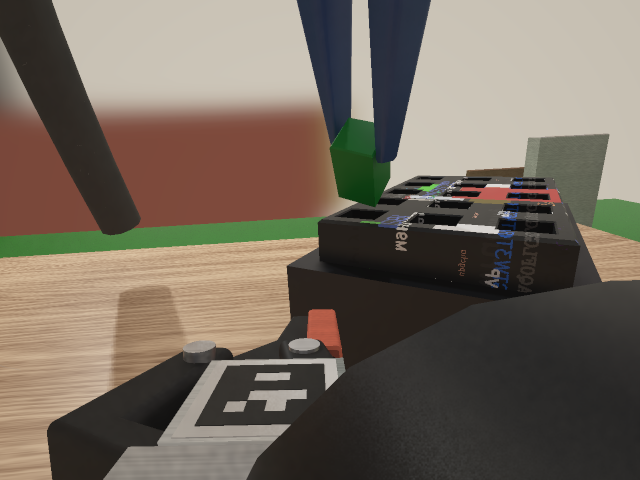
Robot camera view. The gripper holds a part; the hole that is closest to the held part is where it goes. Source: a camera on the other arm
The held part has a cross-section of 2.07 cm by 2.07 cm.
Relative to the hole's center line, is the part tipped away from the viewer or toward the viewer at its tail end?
Toward

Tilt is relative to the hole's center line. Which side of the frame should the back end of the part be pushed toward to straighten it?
Right

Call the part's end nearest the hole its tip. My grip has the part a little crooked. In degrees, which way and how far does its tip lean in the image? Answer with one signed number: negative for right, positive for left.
-3.2°

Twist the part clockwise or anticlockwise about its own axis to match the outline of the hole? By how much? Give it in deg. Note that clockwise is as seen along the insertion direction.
Anticlockwise, 2.0 deg

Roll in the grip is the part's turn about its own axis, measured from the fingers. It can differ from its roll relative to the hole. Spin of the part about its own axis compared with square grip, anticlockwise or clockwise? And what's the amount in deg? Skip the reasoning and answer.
Anticlockwise, 18.5 deg

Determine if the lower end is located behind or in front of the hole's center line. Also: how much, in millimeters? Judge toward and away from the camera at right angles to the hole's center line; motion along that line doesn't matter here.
Hard to tell from this view: somewhere between 12.0 mm in front and 1.0 mm in front. A closer look or another angle would help.

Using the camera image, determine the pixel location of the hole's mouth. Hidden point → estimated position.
(362, 213)

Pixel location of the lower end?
(364, 188)

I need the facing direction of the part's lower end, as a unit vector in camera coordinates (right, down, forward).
[0.17, 0.51, 0.84]

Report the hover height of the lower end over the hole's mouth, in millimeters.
14.5 mm

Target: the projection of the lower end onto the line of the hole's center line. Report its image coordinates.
(362, 187)

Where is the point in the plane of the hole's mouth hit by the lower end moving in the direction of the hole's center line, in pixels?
(364, 215)
